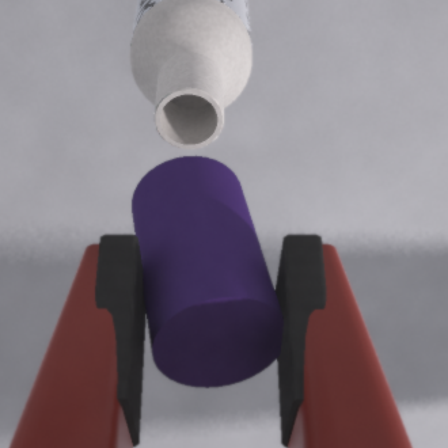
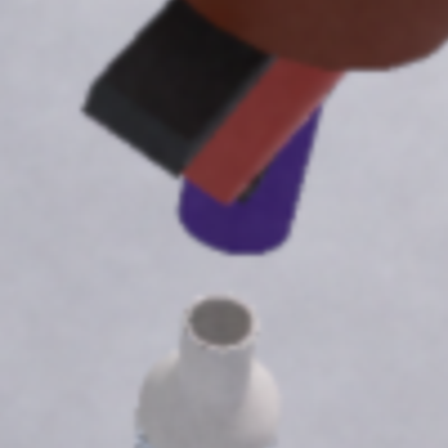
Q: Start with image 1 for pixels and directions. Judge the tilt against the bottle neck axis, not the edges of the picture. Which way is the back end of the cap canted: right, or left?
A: It's canted right.
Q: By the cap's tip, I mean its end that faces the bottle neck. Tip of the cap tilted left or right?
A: Left
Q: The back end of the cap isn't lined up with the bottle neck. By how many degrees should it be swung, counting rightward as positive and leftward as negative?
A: -9°
